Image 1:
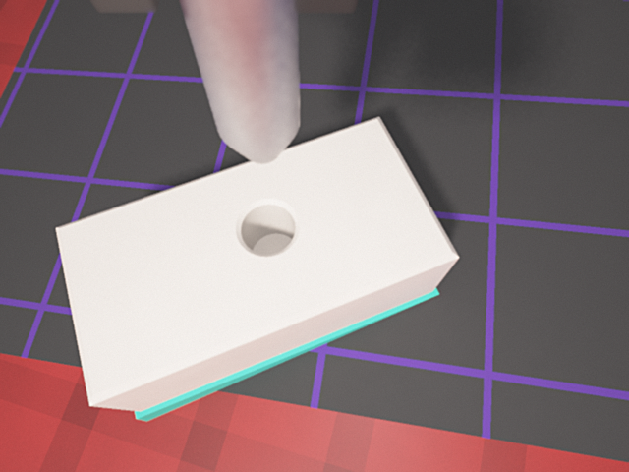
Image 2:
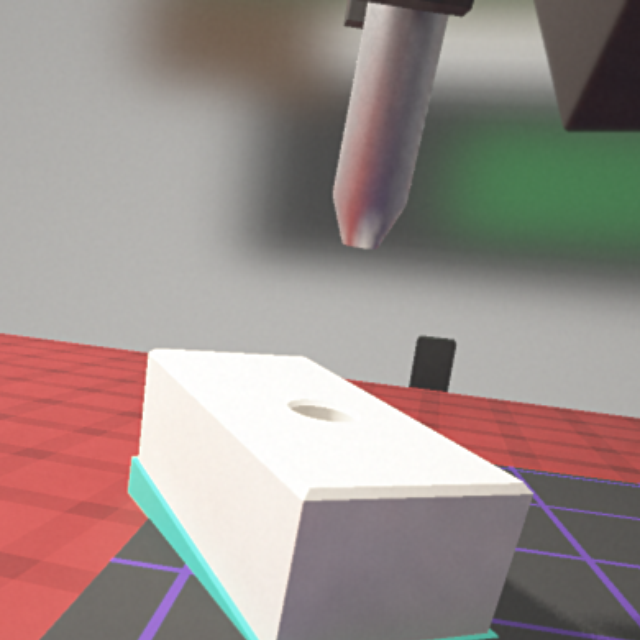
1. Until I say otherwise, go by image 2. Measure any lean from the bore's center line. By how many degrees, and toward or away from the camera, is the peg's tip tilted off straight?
2 degrees, away from the camera.

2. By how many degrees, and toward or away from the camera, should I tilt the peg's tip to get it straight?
2 degrees, toward the camera.

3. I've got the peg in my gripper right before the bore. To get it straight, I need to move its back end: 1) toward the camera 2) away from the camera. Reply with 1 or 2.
2

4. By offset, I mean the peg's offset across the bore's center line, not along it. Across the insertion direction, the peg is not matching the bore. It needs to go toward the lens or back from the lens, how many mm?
Back from the lens, 3.5 mm.

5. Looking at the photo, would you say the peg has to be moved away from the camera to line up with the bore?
Yes

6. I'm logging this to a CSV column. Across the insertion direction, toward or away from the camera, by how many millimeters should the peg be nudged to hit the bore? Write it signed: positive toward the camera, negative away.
-3.5

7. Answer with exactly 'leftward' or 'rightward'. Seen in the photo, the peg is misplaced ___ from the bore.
rightward

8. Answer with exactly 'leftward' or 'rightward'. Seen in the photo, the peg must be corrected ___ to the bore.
leftward
